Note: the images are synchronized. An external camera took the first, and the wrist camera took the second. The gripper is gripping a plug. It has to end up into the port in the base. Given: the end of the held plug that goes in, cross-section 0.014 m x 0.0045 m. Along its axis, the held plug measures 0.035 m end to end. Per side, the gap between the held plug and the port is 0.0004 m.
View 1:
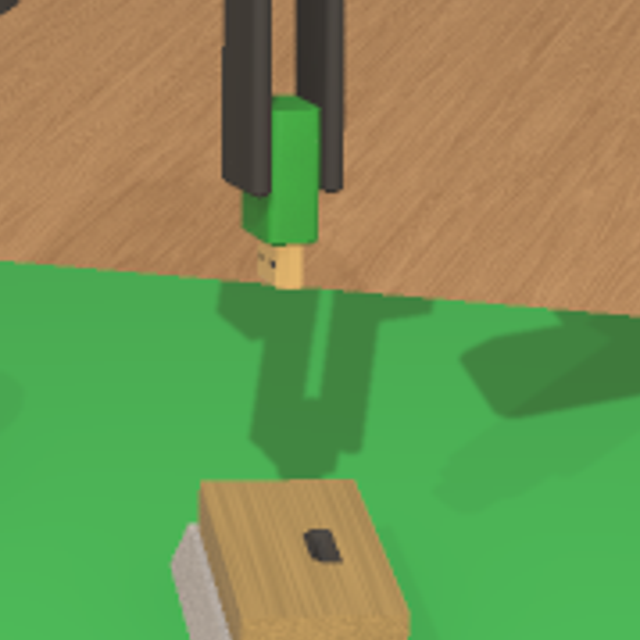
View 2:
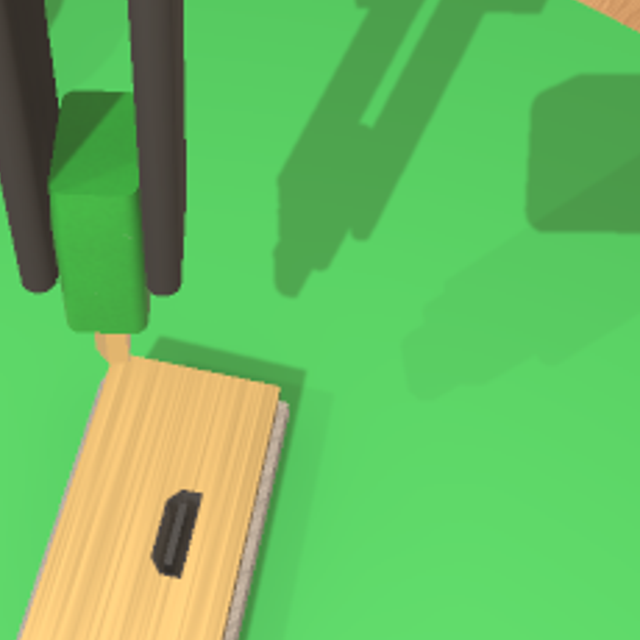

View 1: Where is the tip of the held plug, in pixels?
(277, 281)

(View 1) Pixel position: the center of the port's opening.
(321, 546)

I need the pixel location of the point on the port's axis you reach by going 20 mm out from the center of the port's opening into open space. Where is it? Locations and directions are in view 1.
(327, 453)

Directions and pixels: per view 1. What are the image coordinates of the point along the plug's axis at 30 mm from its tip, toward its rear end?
(281, 128)

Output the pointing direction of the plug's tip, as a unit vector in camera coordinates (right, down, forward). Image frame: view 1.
[-0.03, 0.96, 0.29]

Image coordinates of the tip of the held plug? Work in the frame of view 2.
(116, 321)

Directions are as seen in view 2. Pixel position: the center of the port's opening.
(175, 531)

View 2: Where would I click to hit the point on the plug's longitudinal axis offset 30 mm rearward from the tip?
(102, 171)

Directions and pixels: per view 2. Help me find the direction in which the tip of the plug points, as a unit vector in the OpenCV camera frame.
[-0.09, 0.59, 0.80]

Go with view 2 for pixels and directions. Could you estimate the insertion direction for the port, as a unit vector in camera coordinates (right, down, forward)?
[-0.07, 0.49, 0.87]

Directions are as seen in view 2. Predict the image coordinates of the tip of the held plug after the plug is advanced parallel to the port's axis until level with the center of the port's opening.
(141, 456)

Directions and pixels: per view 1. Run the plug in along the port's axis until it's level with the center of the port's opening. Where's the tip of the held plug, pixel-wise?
(264, 520)

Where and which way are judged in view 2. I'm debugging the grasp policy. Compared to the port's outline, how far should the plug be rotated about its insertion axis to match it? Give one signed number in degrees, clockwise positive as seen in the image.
12°

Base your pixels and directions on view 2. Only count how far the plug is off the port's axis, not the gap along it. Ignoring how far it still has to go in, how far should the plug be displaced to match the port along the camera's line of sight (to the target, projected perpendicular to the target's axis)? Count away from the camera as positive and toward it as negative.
-15.0 mm

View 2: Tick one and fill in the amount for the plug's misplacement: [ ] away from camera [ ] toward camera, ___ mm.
Away from camera, 15.0 mm

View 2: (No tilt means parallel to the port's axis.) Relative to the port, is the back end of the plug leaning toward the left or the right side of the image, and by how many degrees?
Toward the right side, 3 degrees

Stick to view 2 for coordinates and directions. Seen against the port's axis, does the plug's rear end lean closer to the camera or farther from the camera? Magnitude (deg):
farther, 7 degrees

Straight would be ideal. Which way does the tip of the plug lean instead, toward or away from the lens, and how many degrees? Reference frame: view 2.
Toward the lens, 7°
